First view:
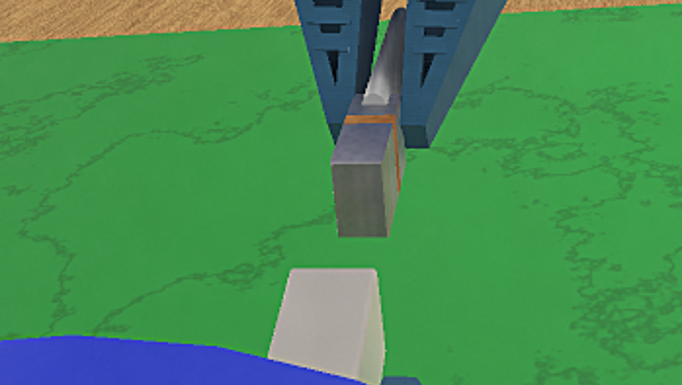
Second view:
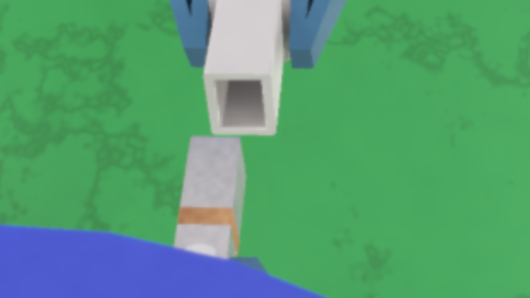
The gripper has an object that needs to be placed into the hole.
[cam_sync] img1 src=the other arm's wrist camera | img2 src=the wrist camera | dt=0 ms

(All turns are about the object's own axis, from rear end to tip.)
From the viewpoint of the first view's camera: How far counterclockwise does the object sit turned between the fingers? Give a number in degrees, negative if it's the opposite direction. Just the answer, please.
3
